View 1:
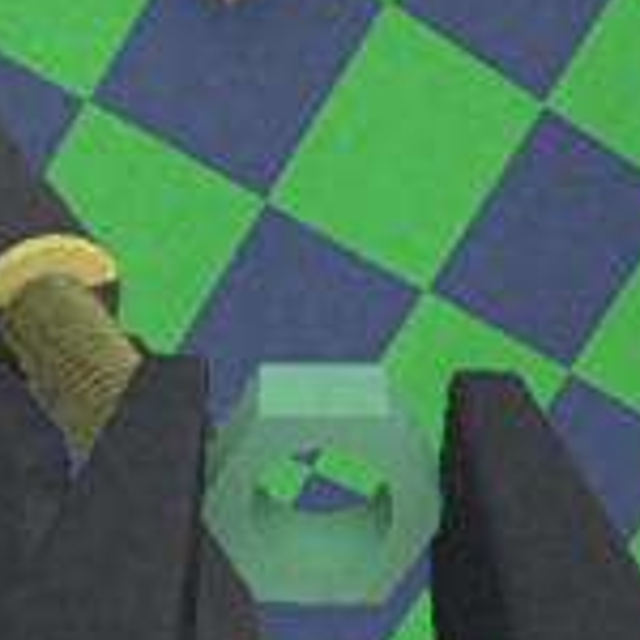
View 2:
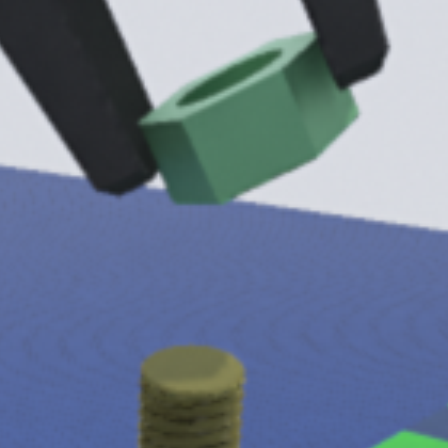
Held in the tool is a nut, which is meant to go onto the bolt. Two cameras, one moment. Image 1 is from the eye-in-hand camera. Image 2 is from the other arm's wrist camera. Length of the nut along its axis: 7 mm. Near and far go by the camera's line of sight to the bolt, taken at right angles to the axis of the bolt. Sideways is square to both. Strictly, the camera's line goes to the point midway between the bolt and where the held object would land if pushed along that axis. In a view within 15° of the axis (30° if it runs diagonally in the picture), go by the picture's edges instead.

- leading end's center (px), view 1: (320, 456)
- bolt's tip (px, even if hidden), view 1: (169, 486)
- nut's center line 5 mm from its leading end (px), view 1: (321, 496)
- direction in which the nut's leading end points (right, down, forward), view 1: [0.11, -0.47, 0.88]
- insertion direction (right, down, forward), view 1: [-0.35, -0.54, 0.76]
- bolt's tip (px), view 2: (192, 367)
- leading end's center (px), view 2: (265, 162)
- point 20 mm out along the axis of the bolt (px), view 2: (206, 99)
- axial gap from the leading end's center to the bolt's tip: 12.1 mm
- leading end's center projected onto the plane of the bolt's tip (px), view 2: (254, 310)
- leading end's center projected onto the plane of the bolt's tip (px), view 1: (238, 356)
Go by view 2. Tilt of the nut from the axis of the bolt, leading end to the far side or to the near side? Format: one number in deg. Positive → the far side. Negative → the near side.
-7
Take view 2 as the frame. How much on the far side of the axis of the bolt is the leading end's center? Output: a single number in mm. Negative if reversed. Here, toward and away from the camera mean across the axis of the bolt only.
9.8
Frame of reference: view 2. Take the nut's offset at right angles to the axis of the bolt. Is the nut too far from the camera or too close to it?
Too far from the camera, by 9.8 mm.
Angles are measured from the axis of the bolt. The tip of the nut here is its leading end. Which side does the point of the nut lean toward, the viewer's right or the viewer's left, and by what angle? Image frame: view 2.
The viewer's right, 27°
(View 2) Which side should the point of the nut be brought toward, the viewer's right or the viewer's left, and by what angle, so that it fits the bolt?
The viewer's left, 27°
